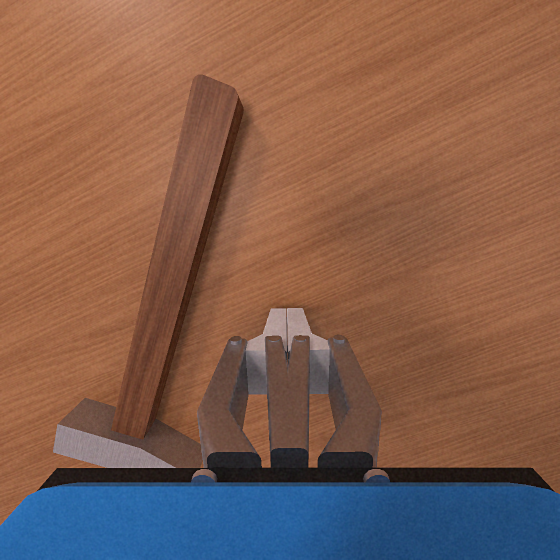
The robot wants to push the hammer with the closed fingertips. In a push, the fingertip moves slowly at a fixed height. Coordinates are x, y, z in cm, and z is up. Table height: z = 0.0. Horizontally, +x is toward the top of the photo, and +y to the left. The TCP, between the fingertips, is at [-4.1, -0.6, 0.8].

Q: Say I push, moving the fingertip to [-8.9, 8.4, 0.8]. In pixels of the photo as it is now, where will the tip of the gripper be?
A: [136, 397]

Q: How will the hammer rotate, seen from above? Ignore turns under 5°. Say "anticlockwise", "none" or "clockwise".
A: anticlockwise

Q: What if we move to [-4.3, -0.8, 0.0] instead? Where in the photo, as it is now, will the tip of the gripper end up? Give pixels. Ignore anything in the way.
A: [289, 322]

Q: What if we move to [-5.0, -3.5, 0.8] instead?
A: [339, 340]
